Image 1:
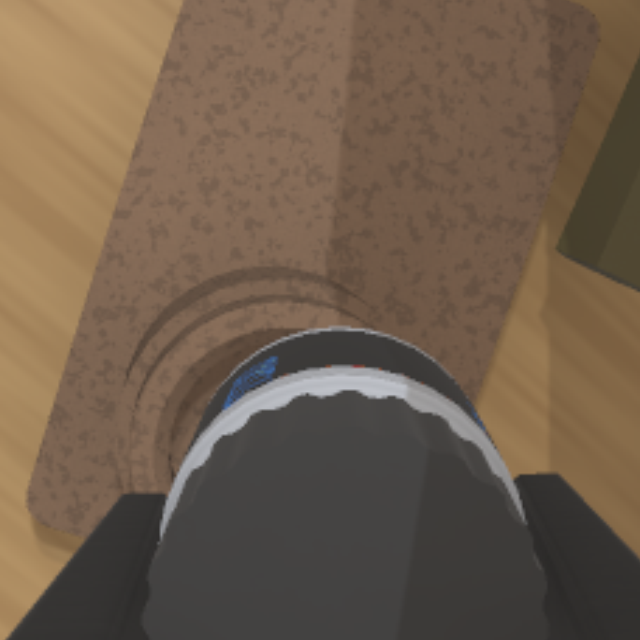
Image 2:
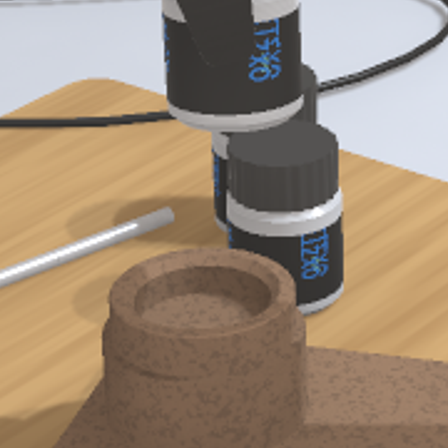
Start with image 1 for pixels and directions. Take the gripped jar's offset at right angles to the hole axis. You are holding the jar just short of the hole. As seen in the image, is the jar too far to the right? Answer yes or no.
Yes

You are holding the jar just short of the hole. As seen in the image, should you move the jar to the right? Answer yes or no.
No

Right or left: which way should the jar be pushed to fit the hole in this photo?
It should be pushed to the left.

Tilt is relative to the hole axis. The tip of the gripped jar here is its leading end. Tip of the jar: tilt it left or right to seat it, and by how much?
Left by 6°

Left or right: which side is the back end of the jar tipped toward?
Left

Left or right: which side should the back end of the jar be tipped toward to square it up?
Right

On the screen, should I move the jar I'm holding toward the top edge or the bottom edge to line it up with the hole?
bottom
